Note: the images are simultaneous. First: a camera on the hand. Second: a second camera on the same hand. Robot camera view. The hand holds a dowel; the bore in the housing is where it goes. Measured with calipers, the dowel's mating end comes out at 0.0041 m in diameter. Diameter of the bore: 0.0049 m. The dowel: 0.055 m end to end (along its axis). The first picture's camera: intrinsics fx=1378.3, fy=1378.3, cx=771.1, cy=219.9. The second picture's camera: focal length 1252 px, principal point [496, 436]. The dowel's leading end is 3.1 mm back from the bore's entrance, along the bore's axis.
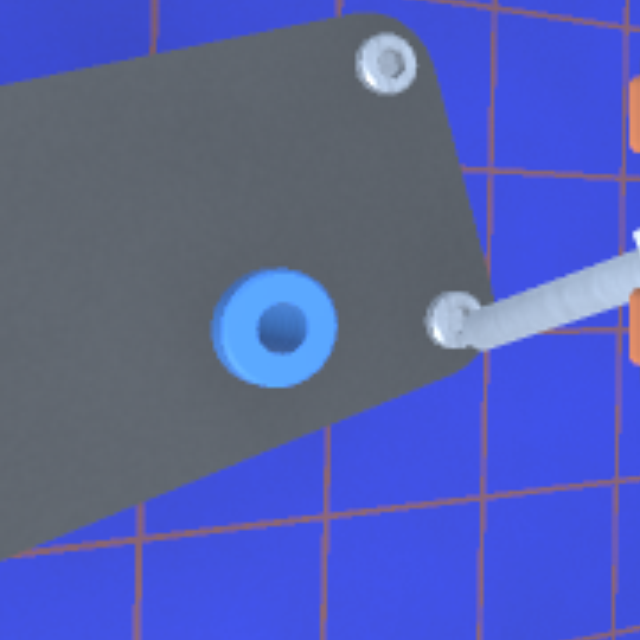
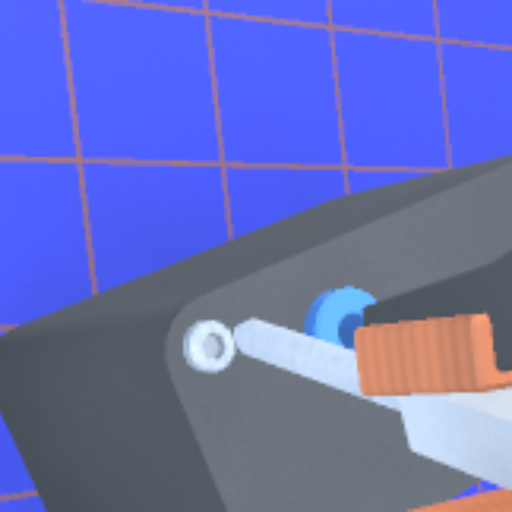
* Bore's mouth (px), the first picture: [282, 328]
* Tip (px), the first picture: [469, 334]
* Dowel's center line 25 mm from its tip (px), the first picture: [617, 281]
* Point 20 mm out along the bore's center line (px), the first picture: [383, 342]
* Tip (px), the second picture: [241, 333]
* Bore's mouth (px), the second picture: [354, 332]
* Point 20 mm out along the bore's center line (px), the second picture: [461, 321]
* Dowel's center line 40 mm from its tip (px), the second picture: [476, 415]
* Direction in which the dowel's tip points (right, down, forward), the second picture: [-0.66, -0.24, 0.71]
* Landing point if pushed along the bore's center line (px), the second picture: [226, 335]
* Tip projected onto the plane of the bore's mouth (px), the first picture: [453, 332]
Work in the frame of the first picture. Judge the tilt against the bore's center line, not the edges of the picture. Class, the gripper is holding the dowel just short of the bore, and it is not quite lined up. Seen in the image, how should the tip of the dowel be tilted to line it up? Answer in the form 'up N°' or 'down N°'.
up 14°
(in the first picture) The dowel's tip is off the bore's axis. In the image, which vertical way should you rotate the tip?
Up
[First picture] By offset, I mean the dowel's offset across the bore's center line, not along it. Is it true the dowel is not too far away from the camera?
No
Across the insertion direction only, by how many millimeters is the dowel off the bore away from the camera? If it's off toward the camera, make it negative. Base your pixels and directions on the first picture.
+17.5 mm
